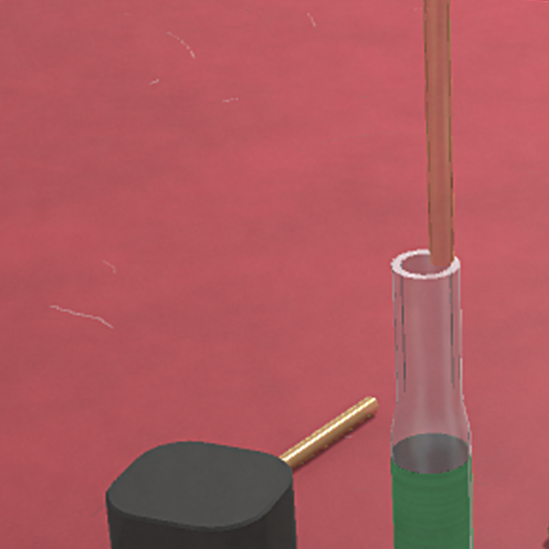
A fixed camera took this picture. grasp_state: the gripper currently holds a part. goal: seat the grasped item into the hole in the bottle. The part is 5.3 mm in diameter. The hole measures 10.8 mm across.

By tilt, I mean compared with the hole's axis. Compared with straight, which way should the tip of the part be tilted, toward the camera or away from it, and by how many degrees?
Toward the camera, 5°
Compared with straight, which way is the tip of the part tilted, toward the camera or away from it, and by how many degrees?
Away from the camera, 5°
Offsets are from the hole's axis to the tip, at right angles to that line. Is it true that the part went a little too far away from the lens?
No
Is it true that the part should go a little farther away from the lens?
Yes
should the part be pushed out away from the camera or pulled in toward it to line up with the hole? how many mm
pushed out away from the camera, 4.4 mm
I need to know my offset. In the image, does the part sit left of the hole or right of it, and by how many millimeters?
Right of it, 3.4 mm
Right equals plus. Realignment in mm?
-3.4 mm
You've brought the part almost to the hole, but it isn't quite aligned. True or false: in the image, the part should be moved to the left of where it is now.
True
